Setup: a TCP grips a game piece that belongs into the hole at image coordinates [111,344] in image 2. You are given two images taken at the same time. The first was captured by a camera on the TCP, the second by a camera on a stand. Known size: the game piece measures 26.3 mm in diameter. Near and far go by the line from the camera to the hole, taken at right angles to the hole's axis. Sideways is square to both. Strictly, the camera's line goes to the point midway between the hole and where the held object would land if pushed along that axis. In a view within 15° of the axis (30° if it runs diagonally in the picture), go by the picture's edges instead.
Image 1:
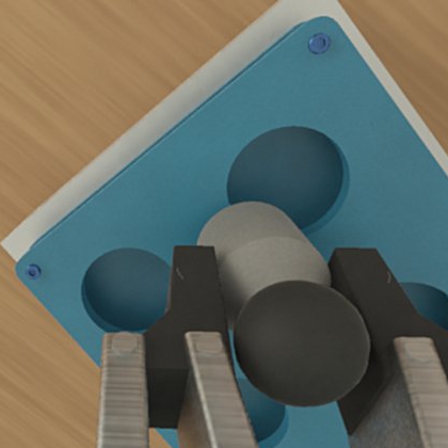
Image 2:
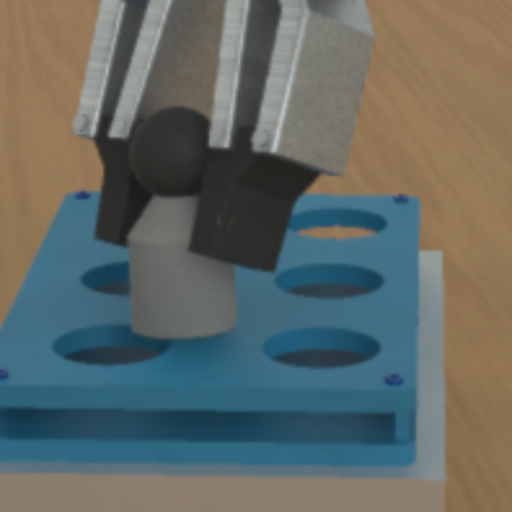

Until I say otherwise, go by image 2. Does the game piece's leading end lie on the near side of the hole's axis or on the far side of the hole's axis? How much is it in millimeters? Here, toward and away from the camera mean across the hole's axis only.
far side, 5 mm

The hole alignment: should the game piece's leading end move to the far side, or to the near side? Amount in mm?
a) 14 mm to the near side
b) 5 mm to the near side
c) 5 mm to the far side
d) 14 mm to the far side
b

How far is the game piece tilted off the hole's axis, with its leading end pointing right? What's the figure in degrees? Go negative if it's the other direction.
2

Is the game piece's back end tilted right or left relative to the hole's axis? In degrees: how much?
left, 2°

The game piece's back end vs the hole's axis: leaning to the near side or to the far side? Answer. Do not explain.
far side
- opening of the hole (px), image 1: [286, 185]
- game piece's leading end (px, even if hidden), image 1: [246, 247]
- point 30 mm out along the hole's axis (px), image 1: [312, 217]
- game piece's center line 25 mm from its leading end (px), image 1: [270, 293]
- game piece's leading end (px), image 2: [184, 328]
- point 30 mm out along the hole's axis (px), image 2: [109, 228]
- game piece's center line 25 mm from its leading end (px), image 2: [180, 230]
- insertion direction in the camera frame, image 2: [-0.01, 0.97, 0.23]
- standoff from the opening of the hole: 2 mm
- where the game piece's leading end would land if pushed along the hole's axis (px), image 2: [184, 335]
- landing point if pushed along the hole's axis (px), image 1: [245, 245]

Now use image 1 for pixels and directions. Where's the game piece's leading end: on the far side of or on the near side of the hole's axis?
far side
